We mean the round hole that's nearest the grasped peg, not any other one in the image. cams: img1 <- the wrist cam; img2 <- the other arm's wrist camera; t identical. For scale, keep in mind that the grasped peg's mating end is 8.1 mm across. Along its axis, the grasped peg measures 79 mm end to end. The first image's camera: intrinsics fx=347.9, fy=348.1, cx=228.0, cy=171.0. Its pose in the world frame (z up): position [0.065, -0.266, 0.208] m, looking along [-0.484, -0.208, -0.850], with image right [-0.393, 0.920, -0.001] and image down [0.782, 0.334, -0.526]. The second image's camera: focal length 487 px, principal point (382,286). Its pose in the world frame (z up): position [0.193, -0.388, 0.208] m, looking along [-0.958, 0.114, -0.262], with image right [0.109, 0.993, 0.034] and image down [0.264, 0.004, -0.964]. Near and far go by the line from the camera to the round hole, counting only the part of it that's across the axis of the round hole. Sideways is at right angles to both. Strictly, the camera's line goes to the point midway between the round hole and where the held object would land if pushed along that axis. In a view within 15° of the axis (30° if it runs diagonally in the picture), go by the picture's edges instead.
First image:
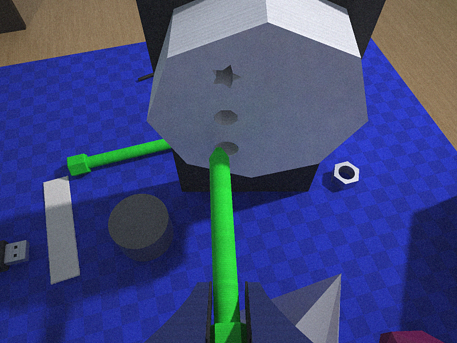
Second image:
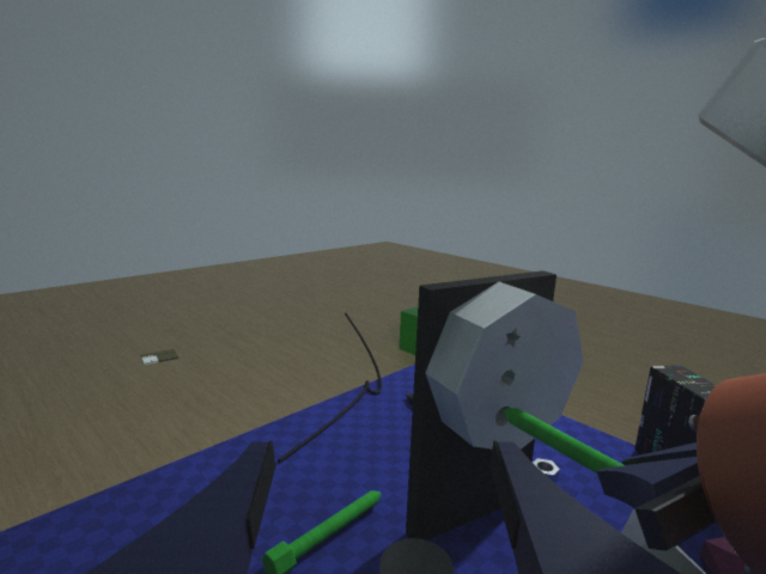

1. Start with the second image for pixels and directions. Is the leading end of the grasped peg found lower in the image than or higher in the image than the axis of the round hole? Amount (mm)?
higher, 2.7 mm

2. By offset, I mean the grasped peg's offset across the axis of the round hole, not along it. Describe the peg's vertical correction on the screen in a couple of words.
Move it down

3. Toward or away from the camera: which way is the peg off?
Toward the camera

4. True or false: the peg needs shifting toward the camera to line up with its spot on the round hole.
False

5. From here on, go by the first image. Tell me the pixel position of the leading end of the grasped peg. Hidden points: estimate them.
(218,149)

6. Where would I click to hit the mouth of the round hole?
(226,149)

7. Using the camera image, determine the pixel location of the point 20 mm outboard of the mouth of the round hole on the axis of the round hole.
(226,190)

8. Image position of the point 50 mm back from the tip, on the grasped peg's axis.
(224,269)

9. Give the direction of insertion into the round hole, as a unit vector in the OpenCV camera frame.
[0.00, -0.85, 0.53]

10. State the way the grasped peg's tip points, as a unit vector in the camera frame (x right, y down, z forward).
[-0.05, -0.83, 0.55]

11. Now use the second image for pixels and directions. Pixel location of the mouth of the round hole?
(503,416)

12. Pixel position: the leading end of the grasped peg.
(505,411)

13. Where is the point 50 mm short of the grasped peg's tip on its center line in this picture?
(599,463)

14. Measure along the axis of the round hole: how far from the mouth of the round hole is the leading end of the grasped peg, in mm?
4.0 mm

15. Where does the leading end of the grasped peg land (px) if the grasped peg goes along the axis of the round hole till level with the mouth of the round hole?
(500,407)

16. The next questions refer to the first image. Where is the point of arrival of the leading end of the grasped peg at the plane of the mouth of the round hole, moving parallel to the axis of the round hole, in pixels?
(218,141)

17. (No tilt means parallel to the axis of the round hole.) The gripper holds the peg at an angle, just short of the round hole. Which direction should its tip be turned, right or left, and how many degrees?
Right, 3 degrees

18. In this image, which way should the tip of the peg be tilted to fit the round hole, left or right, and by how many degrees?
Right, 3 degrees

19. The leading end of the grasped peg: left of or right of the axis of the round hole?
left

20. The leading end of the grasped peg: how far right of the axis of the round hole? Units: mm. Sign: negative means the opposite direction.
-3.2

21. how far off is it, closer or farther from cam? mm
closer, 5.6 mm

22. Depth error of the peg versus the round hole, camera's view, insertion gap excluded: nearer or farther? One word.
nearer
